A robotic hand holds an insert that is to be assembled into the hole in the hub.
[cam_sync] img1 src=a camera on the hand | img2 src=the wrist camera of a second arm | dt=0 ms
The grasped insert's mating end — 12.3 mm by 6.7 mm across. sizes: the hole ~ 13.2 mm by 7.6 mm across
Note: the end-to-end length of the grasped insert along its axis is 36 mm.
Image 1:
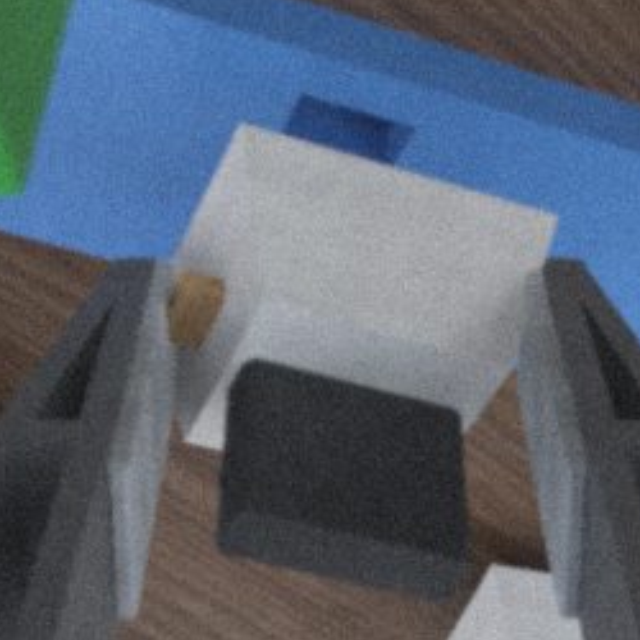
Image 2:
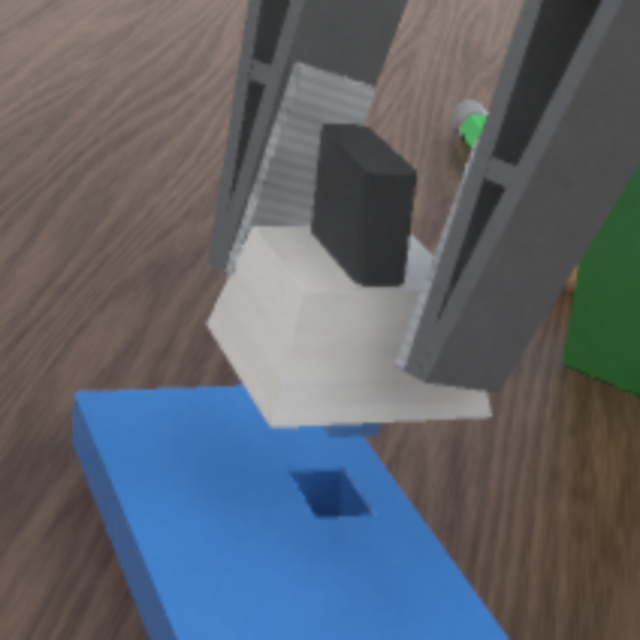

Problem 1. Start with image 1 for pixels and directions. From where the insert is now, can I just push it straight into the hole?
Yes. It's lined up and straight, so guide it straight in.

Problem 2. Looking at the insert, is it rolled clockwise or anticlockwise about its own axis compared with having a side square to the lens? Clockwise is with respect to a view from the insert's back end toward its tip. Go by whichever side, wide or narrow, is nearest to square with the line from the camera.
Clockwise

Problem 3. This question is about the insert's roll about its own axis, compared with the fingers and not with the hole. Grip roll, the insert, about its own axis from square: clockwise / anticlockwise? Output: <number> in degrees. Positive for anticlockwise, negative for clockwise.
-22
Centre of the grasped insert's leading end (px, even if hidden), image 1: (345, 214)
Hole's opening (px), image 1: (346, 137)
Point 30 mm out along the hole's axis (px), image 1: (346, 373)
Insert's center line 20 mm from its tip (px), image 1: (345, 382)
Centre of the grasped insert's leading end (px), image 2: (338, 417)
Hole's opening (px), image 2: (330, 491)
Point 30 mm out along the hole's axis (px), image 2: (353, 281)
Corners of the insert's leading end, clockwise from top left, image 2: (302, 399), (348, 397), (375, 435), (328, 438)
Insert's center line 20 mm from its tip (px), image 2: (354, 274)
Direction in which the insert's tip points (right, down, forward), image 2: [-0.12, 0.91, 0.41]
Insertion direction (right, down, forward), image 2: [-0.12, 0.91, 0.41]
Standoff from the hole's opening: 10.9 mm
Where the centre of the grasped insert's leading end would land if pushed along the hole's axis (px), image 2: (330, 491)
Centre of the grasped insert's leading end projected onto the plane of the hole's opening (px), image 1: (345, 137)

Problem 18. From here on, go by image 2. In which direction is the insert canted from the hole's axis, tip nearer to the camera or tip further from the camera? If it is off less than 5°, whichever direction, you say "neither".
neither
